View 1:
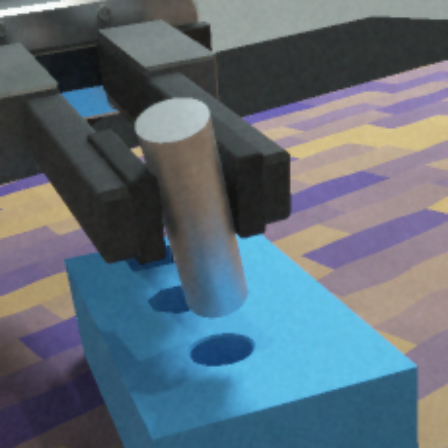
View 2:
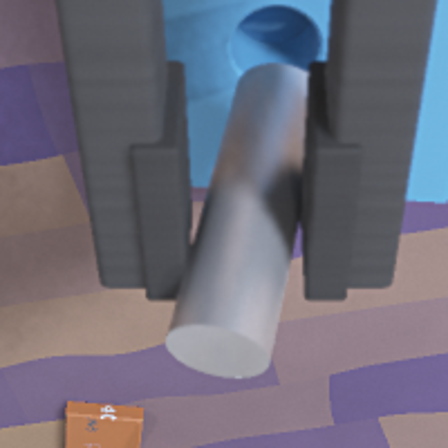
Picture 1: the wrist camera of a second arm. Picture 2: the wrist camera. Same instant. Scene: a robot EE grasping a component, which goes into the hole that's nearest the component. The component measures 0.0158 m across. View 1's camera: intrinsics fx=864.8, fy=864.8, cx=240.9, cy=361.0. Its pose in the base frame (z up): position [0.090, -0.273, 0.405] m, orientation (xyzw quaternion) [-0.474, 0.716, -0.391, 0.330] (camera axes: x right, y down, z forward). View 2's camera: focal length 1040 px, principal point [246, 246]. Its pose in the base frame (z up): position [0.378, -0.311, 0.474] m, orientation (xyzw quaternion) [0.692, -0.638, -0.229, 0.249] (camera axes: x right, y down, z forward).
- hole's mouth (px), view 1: [221, 349]
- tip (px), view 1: [217, 295]
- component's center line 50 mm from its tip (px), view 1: [174, 126]
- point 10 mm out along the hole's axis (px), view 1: [216, 314]
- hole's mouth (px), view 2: [275, 48]
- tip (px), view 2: [280, 95]
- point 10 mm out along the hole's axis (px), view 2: [276, 75]
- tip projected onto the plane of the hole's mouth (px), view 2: [278, 51]
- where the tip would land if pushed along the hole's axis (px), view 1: [223, 349]
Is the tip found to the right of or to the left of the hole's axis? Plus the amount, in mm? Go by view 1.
right, 0.7 mm
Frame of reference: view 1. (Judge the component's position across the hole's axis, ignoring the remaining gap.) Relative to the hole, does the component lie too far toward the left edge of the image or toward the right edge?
It lies too far toward the right edge.
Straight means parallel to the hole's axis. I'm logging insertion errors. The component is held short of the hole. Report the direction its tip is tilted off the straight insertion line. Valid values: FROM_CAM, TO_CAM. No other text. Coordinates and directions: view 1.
FROM_CAM
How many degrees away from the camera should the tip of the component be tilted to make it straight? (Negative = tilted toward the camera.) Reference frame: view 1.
-20°
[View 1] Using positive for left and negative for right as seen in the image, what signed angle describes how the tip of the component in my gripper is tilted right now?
-5°
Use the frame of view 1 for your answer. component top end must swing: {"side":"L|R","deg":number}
{"side":"R","deg":5}
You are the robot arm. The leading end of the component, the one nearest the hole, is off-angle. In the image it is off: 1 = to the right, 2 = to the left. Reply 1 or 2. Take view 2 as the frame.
1
